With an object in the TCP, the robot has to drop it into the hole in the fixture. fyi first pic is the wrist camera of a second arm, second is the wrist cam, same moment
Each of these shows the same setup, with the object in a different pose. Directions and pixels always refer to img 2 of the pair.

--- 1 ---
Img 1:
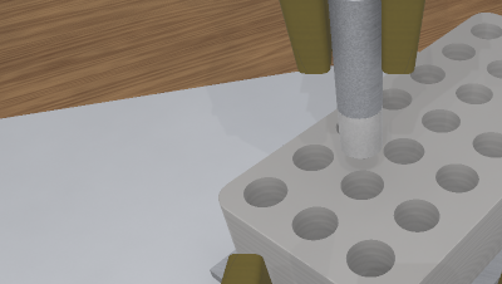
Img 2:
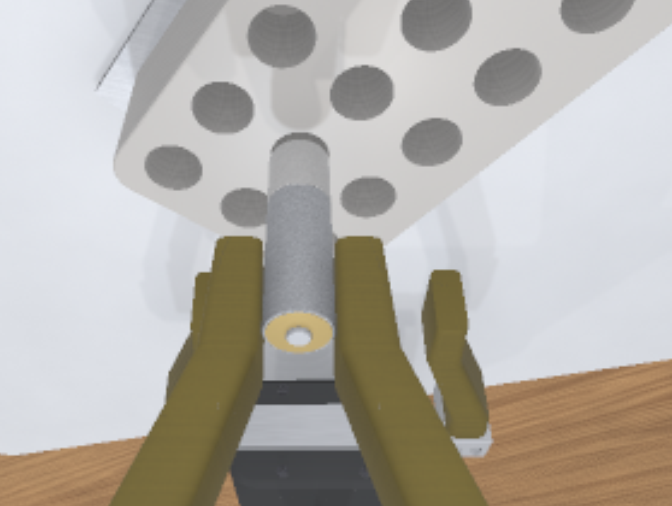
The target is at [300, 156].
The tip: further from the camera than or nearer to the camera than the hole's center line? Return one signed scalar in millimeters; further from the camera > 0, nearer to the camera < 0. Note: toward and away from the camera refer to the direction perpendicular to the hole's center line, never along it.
-7
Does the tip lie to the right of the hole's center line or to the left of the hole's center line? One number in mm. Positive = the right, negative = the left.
0
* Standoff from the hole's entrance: 11 mm

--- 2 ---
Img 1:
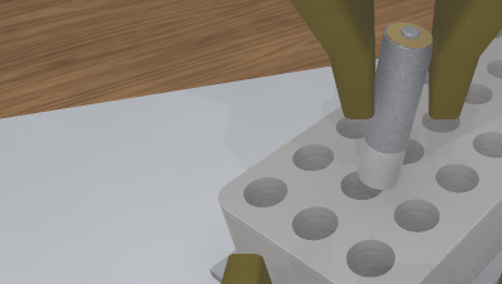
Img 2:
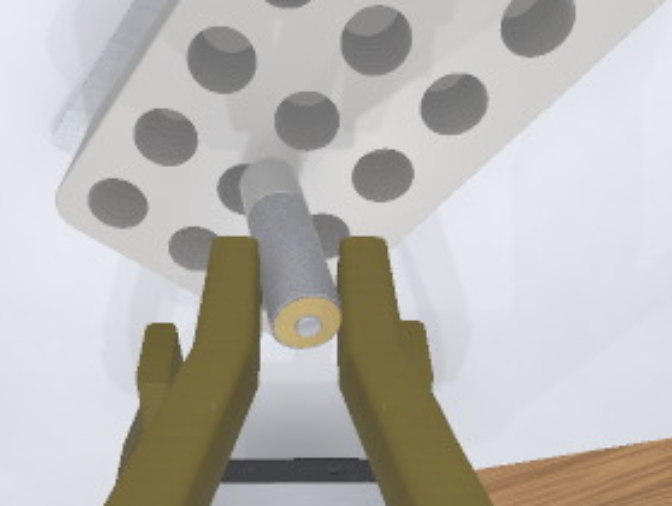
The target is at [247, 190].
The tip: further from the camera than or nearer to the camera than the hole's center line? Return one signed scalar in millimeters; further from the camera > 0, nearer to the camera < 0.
-4
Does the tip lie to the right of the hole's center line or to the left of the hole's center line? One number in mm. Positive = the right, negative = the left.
5
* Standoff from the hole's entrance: 1 mm

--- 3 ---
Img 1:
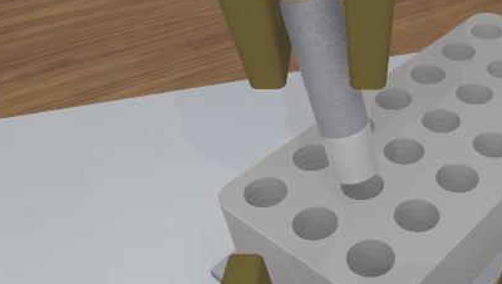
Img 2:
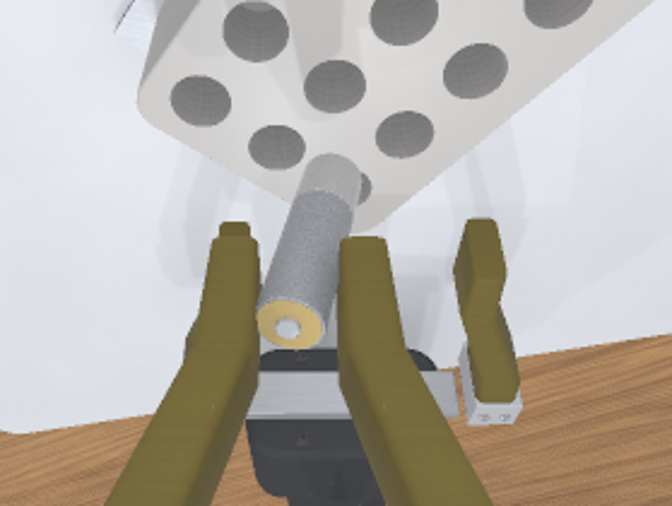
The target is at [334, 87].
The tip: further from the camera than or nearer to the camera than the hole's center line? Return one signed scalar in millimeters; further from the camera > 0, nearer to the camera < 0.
14
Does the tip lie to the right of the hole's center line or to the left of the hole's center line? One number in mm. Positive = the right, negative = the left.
-2
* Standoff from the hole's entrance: 17 mm

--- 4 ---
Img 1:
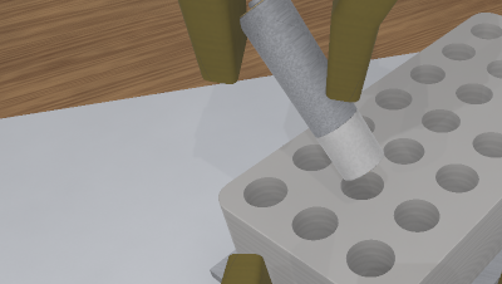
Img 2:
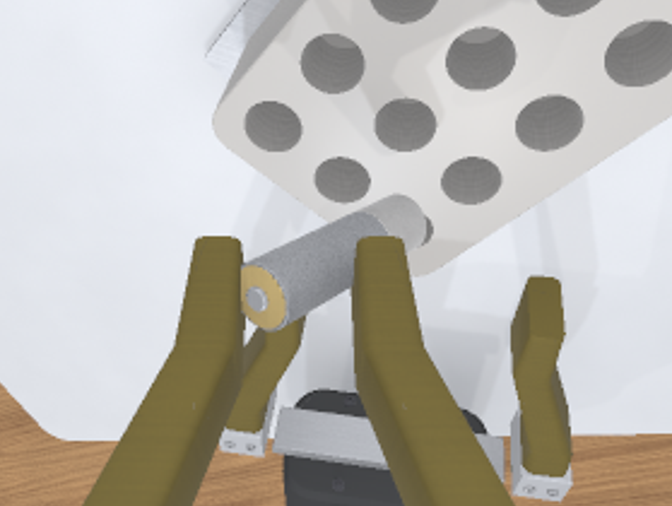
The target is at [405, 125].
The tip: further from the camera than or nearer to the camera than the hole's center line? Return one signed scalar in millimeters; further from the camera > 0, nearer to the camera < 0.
14
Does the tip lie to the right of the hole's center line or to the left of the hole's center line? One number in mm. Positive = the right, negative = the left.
1
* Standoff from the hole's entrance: 20 mm

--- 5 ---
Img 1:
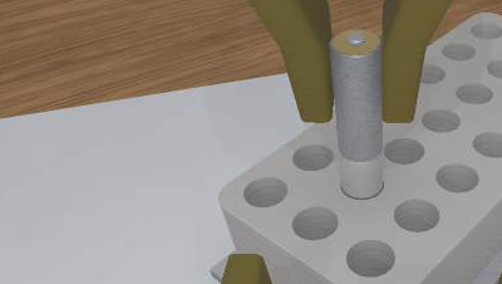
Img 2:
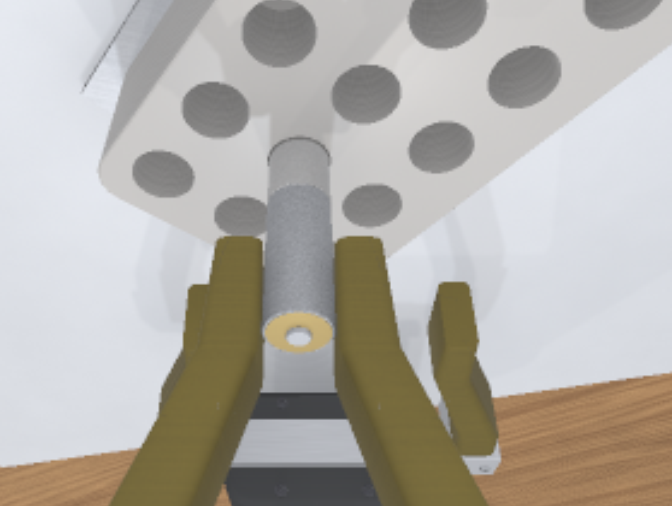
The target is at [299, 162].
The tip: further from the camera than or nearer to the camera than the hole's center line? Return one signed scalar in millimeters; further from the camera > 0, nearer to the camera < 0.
0
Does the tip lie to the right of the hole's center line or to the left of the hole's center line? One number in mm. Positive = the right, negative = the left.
0
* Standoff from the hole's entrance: 0 mm

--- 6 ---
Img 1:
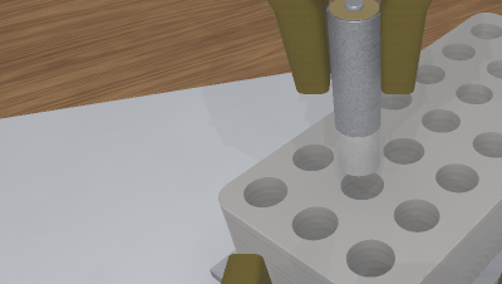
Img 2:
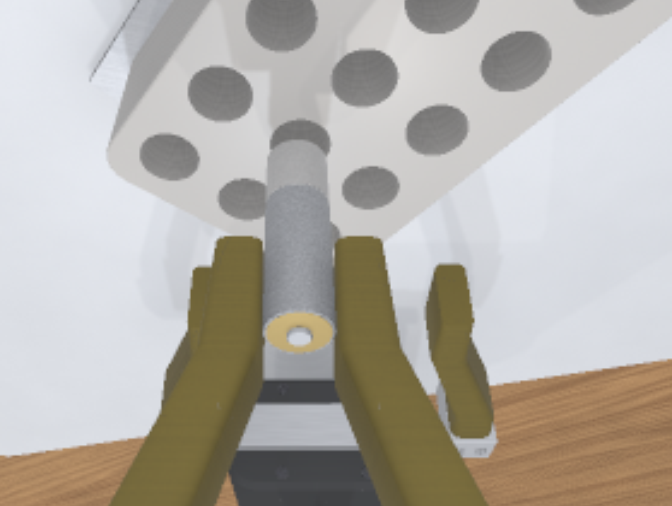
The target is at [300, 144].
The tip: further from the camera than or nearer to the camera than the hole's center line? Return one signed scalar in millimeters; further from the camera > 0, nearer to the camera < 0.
-1
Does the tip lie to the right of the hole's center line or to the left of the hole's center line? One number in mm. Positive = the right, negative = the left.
-1
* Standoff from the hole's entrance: 8 mm
